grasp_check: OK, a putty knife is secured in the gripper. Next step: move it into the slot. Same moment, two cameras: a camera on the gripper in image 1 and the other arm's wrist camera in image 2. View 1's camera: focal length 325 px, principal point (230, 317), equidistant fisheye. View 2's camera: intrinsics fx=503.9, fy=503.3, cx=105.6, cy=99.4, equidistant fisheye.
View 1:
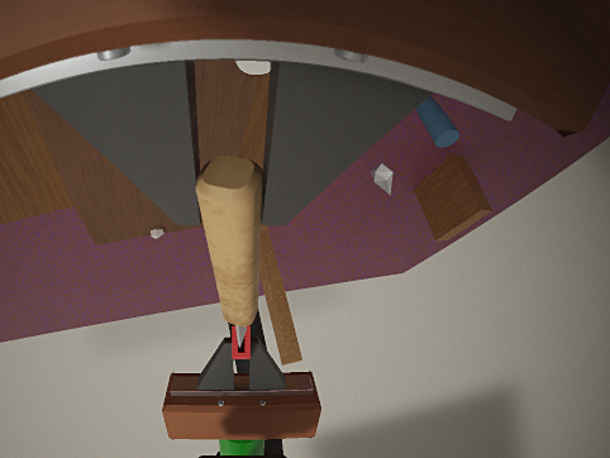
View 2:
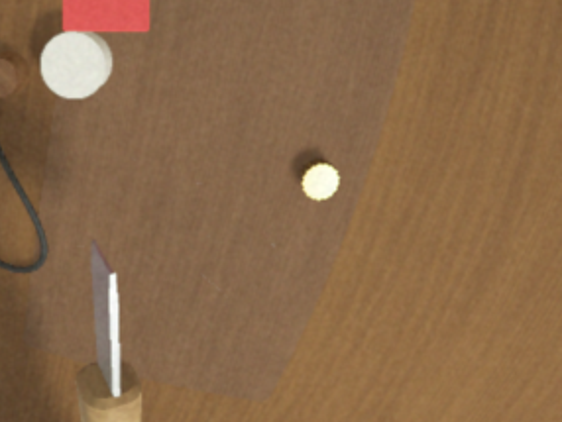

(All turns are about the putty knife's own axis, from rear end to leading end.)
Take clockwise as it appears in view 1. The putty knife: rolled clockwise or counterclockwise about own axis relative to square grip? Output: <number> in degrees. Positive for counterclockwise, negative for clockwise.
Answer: -19.0

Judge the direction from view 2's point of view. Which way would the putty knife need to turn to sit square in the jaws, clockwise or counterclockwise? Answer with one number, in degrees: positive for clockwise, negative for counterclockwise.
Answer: 19.0
